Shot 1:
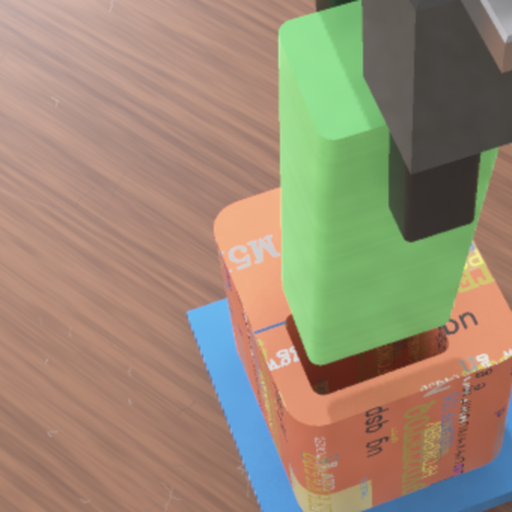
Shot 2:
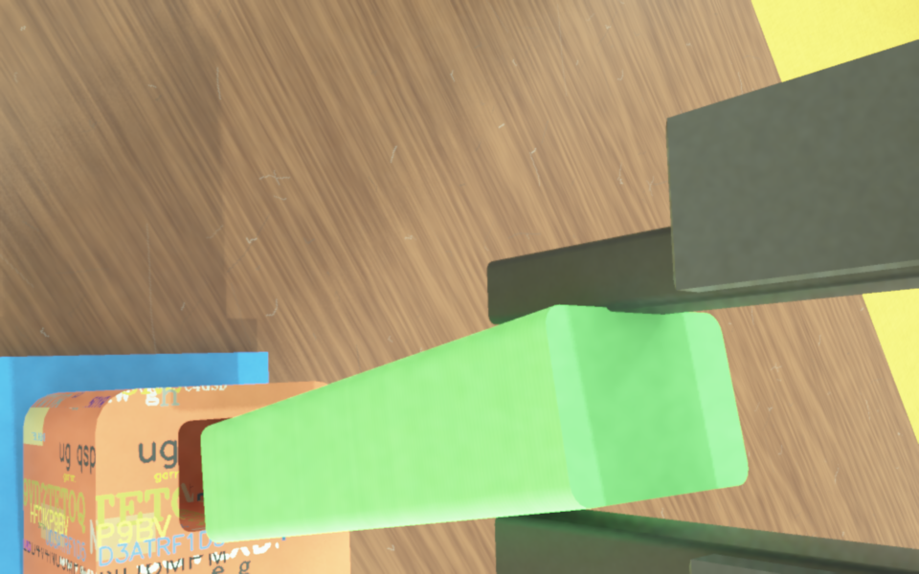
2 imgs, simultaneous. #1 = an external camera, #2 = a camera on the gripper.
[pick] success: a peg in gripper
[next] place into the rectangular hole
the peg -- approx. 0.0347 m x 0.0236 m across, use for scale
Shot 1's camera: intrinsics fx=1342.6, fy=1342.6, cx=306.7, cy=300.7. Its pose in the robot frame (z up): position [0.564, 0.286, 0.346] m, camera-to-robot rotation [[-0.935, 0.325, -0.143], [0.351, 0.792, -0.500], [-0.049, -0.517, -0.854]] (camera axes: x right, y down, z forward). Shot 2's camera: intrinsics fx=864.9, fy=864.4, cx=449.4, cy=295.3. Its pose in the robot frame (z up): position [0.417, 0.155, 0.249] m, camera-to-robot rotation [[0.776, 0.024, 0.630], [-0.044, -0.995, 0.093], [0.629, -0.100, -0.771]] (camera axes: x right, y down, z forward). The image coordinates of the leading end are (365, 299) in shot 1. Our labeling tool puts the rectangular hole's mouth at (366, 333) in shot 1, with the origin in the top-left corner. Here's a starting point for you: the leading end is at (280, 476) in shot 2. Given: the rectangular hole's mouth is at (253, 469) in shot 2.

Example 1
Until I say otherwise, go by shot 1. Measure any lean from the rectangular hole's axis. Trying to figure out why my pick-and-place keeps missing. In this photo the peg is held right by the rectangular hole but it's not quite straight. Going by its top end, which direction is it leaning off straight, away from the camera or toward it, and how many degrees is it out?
Toward the camera, 8°
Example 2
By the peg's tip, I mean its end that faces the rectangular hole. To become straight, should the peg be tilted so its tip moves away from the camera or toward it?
It should be tilted so its tip moves toward the camera.
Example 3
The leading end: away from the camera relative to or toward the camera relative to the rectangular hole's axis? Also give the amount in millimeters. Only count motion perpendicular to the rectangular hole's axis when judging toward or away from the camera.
1 mm away
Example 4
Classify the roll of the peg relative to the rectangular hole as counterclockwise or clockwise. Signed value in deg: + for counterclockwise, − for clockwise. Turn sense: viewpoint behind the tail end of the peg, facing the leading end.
-1
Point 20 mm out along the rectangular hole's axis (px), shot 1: (365, 289)
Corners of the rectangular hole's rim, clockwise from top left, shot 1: (281, 317), (413, 271), (453, 349), (316, 398)
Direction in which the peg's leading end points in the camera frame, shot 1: [-0.01, 0.39, 0.92]
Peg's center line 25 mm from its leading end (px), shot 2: (340, 464)
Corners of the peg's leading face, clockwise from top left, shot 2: (200, 425), (345, 418), (355, 523), (206, 544)
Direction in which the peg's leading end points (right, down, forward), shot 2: [-0.61, 0.25, 0.75]
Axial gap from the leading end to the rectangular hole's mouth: 14 mm
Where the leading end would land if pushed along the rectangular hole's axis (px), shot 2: (251, 473)
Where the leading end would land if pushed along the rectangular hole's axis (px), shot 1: (366, 329)
